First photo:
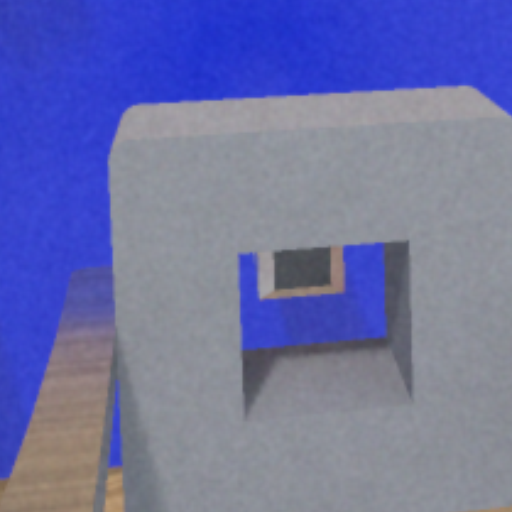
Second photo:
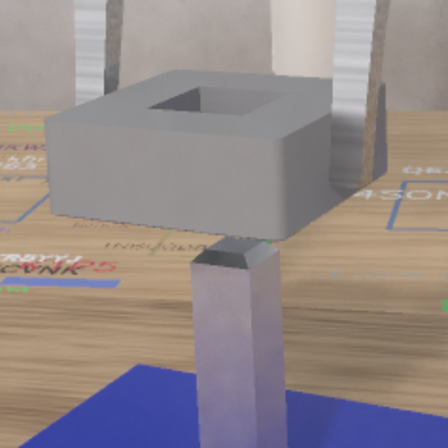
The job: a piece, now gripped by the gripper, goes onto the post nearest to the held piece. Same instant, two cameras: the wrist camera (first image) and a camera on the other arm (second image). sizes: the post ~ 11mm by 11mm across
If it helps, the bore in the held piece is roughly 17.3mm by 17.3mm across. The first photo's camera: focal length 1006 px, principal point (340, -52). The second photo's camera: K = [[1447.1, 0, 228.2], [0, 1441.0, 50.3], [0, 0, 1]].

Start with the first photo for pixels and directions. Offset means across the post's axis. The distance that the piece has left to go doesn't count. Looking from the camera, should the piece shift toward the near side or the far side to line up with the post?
Far side
